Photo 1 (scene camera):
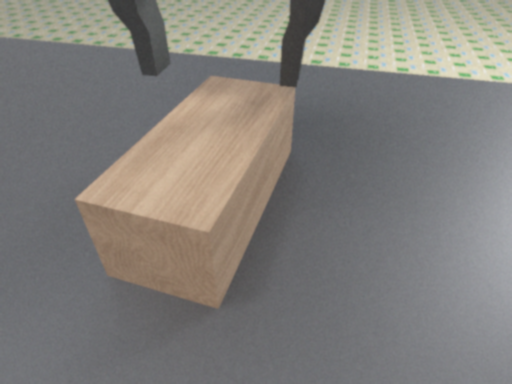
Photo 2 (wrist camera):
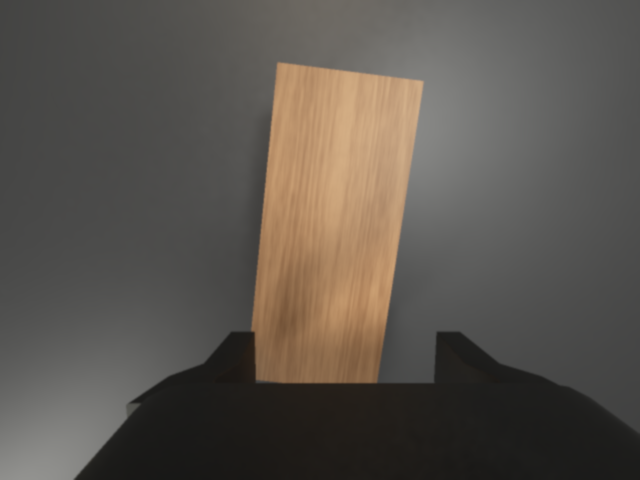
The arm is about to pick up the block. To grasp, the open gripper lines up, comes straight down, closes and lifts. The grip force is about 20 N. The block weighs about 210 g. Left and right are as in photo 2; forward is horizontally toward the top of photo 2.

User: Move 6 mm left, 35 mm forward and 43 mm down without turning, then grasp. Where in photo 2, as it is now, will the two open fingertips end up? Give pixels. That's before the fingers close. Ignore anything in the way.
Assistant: (258, 251) and (395, 252)

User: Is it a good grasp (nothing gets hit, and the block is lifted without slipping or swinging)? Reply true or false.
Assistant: true
